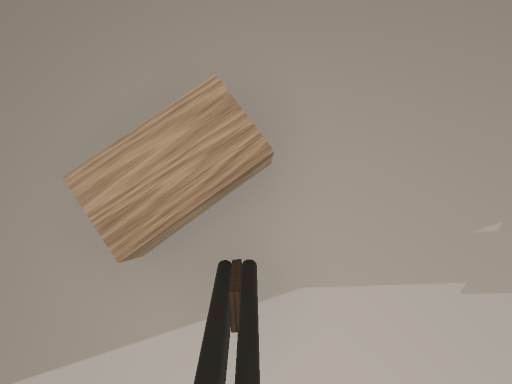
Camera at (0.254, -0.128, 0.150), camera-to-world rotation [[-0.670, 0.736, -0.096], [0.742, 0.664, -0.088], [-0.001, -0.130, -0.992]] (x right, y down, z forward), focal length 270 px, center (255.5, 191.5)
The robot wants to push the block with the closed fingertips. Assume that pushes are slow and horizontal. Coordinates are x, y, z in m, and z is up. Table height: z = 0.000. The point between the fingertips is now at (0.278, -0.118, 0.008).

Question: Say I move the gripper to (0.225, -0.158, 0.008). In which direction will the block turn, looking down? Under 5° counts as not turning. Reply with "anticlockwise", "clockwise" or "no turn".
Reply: anticlockwise

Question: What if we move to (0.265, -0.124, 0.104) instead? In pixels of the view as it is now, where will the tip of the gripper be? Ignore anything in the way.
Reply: (224, 293)

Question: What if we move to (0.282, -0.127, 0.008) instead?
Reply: (220, 270)

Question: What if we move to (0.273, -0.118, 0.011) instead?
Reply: (245, 269)
